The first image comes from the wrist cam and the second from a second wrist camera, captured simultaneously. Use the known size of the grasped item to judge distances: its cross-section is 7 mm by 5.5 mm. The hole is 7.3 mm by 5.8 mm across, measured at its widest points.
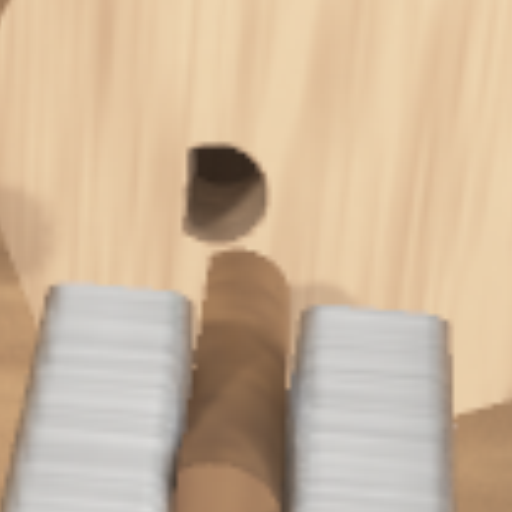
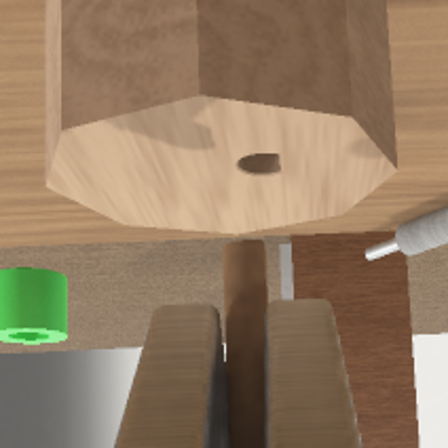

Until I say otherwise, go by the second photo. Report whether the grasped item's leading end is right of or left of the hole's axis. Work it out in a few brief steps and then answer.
Leading end at (249, 248), hole at (264, 165)
Gap along the axis ≈ 12.4 mm
Pushed straight in, it lands at (246, 157)
Its miss has a component of 18.1 px left
Scale that way ≈ 7.55 px/mm
Offset = 18.1 / 7.55 = 2.4 mm
Answer: left
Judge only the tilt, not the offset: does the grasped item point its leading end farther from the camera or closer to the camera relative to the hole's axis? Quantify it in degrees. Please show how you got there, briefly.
If it were straight, the grasped item would be seen about 73° from end-on
It's seen about 73° from end-on
Its rear end leans 73 - 73 = 0°
Answer: 0°
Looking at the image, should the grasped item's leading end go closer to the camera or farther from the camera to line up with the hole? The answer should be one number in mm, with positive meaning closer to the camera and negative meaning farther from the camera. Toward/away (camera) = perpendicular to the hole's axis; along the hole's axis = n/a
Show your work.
The second photo: leading end at (249, 248), hole at (264, 165)
The first photo: leading end at (237, 300), hole at (215, 195)
Let g be the gap along the axis, d the offset away from the second photo's camera, and s the offset to the right in the second photo
s ≈ -2.4 mm
In the second photo it looks 10.4 mm out along the axis: 0.92 g + 0.39 d = 10.4
In the first photo it looks 6.5 mm out along the axis: 0.31 g - 0.95 d + 0.02 s = 6.5
Solving: g = 12.5 mm, d = -2.8 mm
Answer: -2.8
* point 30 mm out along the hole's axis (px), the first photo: (189, 358)
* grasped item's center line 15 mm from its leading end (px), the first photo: (227, 391)
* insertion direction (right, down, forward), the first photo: [0.08, -0.43, 0.90]
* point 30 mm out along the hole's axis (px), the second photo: (274, 384)
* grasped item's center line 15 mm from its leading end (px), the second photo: (254, 362)
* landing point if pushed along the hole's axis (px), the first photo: (243, 237)
